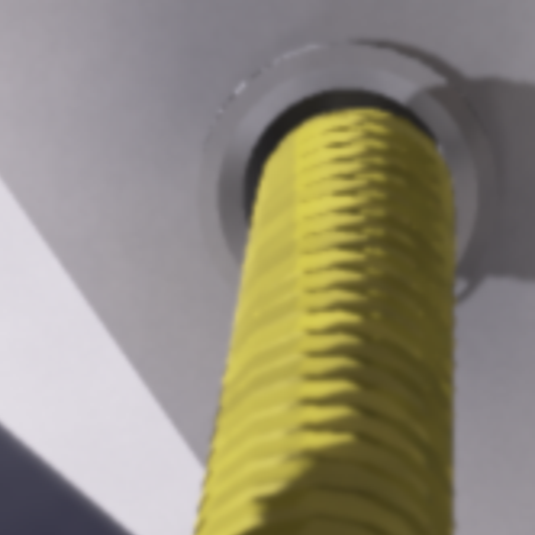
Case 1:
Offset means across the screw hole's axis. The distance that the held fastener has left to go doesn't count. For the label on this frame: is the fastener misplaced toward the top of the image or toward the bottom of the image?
Top
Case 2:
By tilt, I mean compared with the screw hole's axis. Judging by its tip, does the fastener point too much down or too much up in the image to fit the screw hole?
up
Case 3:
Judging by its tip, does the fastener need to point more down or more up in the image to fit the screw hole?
down
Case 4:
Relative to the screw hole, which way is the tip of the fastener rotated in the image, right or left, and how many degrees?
Right, 3.2 degrees
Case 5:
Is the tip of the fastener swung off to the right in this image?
Yes.
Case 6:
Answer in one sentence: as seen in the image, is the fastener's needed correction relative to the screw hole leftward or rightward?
Its needed correction is leftward.
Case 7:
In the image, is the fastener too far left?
No
